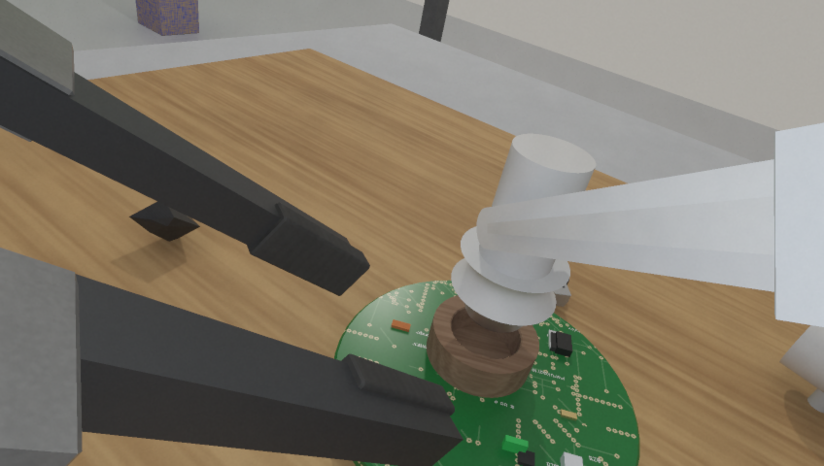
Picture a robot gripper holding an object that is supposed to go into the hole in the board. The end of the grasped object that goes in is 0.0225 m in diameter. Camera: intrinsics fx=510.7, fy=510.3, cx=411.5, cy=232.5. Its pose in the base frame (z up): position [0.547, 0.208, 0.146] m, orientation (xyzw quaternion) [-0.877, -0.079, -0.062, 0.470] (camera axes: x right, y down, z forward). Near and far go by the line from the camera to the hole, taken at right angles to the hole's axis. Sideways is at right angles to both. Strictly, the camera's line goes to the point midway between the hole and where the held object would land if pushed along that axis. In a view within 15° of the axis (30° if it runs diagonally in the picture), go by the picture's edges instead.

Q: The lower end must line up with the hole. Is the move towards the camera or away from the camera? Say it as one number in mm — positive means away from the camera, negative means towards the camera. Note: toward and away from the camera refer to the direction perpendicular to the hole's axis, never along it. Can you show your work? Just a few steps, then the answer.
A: Lower end at (494, 311), hole at (486, 330)
Gap along the axis ≈ 6.7 mm
Pushed straight in, it lands at (489, 324)
Its miss has a component of 6.7 px away from the camera
Scale that way ≈ 1.83 px/mm
Offset = 6.7 / 1.83 = 3.7 mm
Answer: -3.7
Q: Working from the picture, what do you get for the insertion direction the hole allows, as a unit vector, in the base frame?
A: [0.00, 0.00, -1.00]
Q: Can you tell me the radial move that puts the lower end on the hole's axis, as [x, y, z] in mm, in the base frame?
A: [-1.3, -3.4, 0.0]
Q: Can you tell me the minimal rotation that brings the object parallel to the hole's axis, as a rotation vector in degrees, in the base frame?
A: [0, 0, 0]
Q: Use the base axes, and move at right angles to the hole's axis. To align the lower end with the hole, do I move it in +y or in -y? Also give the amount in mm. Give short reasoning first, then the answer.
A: Move right ≈ -0.3 mm, along [0.96, -0.28, 0.00]
Move away from the camera ≈ -3.6 mm, along [0.28, 0.96, 0.00]
y: -0.3 × -0.28 + -3.6 × 0.96 = -3.4 mm
Answer: -y, 3.4 mm
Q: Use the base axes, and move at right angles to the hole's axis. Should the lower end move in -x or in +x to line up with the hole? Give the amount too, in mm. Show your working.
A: Move right ≈ -0.3 mm, along [0.96, -0.28, 0.00]
Move away from the camera ≈ -3.6 mm, along [0.28, 0.96, 0.00]
x: -0.3 × 0.96 + -3.6 × 0.28 = -1.3 mm
Answer: -x, 1.3 mm
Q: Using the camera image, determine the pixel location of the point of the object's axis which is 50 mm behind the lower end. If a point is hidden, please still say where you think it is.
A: (539, 191)
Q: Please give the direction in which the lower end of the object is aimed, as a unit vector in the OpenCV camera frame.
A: [-0.18, 0.81, 0.55]
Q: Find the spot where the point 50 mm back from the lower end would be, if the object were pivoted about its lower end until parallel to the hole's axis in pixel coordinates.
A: (539, 191)
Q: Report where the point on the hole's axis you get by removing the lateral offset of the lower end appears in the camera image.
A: (491, 316)
